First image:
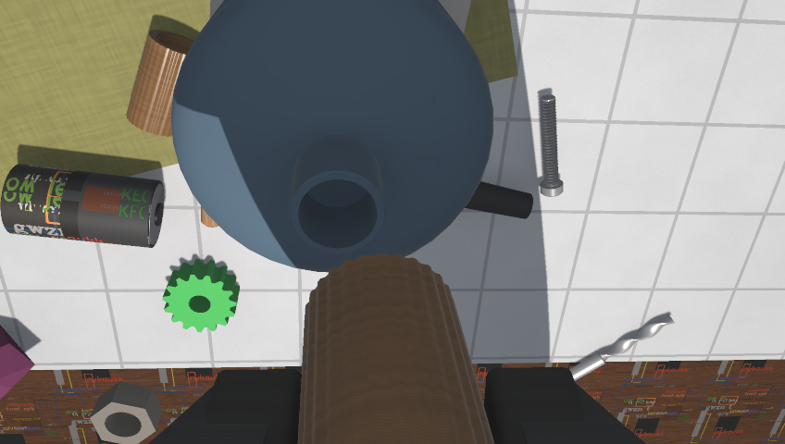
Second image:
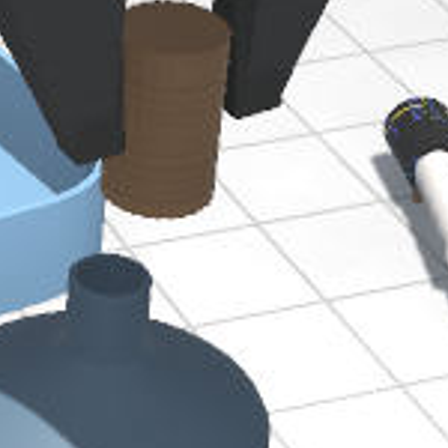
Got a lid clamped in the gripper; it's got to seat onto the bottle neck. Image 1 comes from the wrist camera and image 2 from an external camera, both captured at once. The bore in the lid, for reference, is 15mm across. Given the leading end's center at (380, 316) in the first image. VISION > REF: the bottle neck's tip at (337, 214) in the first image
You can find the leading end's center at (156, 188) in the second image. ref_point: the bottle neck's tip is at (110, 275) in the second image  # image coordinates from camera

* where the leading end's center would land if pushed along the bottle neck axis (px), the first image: (371, 238)
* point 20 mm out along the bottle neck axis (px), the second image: (118, 177)
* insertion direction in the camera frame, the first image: [-0.09, -0.50, 0.86]
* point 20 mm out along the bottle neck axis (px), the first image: (339, 293)
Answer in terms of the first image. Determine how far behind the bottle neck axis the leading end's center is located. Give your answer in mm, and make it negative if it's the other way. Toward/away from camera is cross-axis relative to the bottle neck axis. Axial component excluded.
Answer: 4.6
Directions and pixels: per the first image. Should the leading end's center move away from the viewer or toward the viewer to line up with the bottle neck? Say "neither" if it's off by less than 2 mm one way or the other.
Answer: toward
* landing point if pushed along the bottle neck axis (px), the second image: (148, 283)
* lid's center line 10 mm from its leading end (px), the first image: (386, 370)
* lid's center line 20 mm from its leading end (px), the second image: (166, 85)
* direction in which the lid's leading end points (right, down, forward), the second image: [-0.01, 0.86, 0.50]
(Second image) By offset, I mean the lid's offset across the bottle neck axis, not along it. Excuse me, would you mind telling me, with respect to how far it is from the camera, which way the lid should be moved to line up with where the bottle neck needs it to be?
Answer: Farther from the camera
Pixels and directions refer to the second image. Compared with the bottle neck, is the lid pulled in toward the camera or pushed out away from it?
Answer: Pulled in
